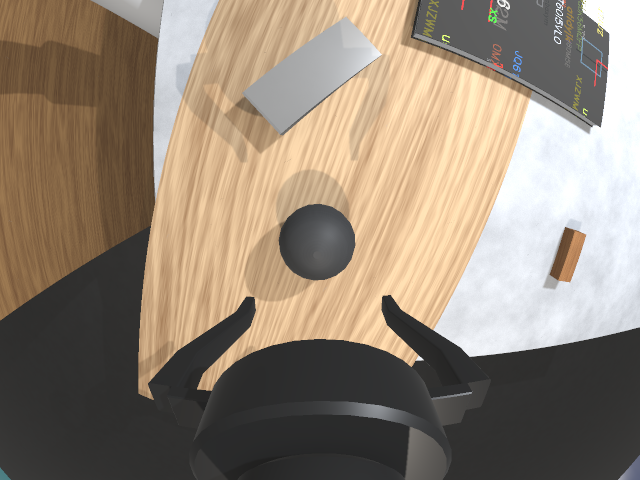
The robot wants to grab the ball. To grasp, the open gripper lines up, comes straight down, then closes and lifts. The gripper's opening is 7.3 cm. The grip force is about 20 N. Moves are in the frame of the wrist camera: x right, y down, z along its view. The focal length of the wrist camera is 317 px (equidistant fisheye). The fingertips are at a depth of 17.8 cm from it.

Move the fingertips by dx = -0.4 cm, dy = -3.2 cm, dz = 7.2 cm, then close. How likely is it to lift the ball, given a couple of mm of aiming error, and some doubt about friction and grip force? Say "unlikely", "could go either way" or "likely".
could go either way

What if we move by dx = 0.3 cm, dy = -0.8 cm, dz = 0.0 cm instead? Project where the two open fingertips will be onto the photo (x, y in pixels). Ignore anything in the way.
(259, 291) and (386, 289)

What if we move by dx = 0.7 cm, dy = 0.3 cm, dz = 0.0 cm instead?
(267, 310) and (393, 308)

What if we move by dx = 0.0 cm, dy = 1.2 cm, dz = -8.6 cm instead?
(206, 388) and (428, 386)

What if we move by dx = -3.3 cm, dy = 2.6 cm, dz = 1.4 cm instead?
(212, 336) and (324, 338)
